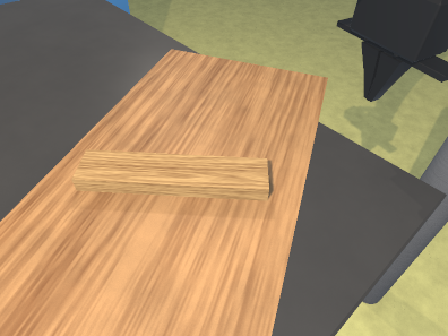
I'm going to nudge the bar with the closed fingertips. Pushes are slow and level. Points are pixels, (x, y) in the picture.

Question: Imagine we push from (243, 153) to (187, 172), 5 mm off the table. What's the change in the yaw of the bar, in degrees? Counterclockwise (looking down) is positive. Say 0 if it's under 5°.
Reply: -15
